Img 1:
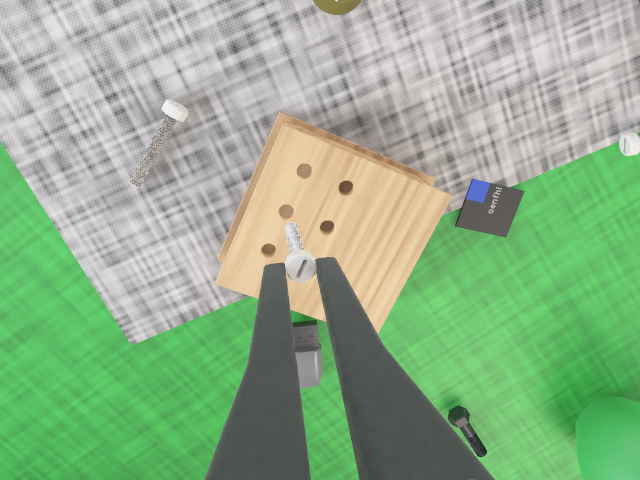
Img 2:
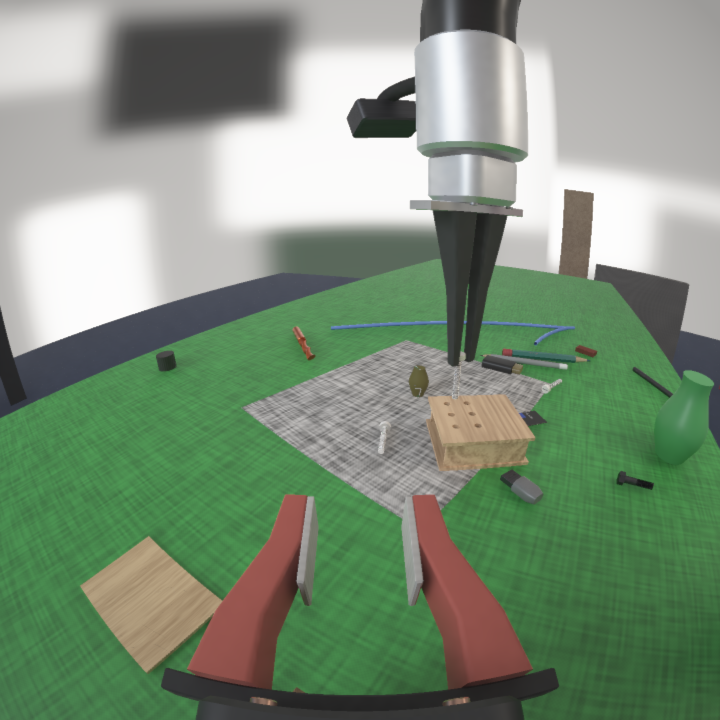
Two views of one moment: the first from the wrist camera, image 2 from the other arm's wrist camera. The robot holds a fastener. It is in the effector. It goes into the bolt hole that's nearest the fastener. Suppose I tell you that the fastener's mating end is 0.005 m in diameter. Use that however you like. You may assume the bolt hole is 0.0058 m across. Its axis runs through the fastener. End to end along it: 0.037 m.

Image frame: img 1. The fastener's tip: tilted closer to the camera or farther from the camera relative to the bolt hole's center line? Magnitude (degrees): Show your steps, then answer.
Tip at (291, 228)
30 mm back along its center line: (299, 260)
If it were straight, that would be at (298, 263)
The difference has a component of 2.5 px closer to the camera
At about 2.88 px/mm, that's 2.5 / 2.88 = 0.9 mm
Its tail end leans asin(0.9 / 30) = 2° that way, so its tip points farther from the camera
Answer: 2° farther

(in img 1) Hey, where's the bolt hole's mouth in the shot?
(286, 211)

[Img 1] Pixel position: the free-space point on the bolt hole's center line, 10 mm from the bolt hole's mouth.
(288, 221)

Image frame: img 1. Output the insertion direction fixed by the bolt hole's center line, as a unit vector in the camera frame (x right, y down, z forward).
[-0.11, -0.38, 0.92]

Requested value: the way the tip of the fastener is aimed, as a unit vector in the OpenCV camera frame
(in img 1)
[-0.13, -0.36, 0.93]

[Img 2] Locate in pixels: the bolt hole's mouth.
(451, 414)

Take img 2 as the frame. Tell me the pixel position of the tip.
(454, 398)

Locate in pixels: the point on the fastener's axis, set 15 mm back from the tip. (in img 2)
(456, 380)

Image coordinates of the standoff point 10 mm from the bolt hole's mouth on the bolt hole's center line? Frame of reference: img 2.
(452, 403)

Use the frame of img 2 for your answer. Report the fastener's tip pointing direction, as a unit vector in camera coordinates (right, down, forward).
[0.01, 0.93, 0.36]

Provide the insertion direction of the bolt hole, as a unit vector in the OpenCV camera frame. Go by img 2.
[0.01, 0.92, 0.39]

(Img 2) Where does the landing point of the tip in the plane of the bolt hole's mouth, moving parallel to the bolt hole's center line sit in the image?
(452, 414)

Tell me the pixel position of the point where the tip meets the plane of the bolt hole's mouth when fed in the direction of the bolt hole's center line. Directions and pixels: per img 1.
(288, 214)
